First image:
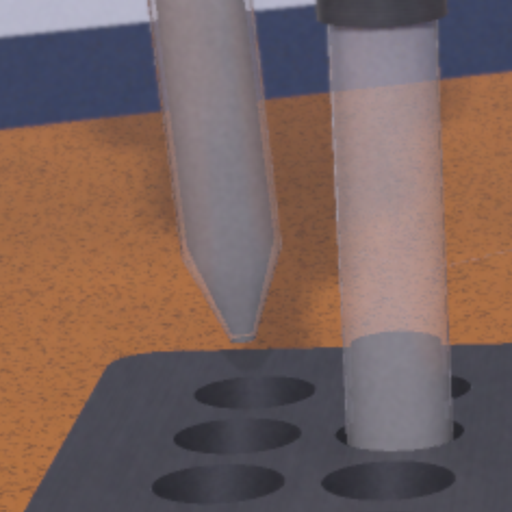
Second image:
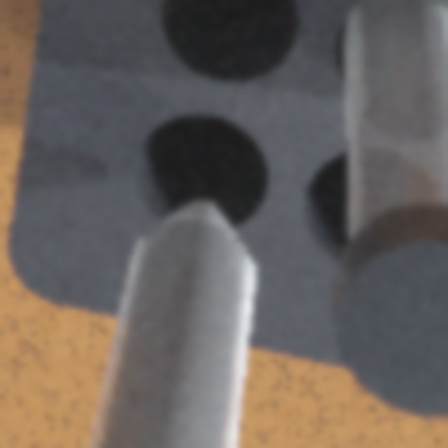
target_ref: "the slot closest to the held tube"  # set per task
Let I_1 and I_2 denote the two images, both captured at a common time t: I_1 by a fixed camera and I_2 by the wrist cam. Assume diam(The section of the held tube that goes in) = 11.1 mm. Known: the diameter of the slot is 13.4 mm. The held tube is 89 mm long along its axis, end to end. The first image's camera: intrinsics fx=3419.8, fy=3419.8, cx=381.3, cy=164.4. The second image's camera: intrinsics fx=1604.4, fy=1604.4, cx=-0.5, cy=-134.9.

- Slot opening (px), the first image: [254, 392]
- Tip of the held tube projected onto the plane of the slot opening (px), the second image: [206, 184]
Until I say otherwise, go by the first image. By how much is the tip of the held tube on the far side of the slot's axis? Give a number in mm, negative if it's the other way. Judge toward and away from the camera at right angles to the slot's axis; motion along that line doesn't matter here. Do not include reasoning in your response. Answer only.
-0.5
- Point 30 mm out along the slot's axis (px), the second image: [173, 337]
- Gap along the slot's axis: 6.1 mm
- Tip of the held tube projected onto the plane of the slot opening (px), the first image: [245, 393]
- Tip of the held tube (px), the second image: [202, 213]
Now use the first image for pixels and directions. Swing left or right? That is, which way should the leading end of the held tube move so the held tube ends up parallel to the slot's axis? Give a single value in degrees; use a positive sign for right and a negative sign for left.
-4
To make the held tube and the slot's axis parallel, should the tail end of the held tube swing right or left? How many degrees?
Right, 4°
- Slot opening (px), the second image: [201, 174]
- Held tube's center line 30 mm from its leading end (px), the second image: [168, 413]
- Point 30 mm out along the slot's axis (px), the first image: [241, 122]
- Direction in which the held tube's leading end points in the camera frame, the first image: [0.11, 0.97, 0.19]
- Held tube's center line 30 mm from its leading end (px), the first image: [208, 69]
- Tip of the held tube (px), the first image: [242, 339]
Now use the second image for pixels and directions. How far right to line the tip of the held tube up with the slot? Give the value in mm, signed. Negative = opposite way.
-0.7
